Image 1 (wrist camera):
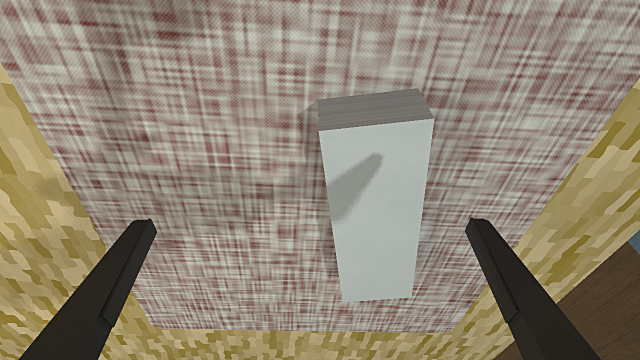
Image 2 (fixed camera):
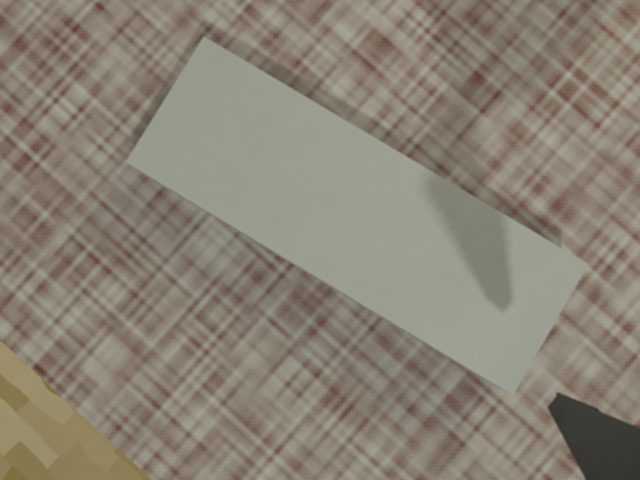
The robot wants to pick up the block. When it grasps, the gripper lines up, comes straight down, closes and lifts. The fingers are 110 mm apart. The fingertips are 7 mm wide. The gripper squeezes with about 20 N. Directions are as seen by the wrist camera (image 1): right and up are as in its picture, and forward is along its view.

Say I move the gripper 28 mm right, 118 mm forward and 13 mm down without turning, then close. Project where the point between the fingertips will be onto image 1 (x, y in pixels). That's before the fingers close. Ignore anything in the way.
(355, 220)

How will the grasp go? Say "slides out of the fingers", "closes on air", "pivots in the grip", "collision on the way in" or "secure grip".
secure grip
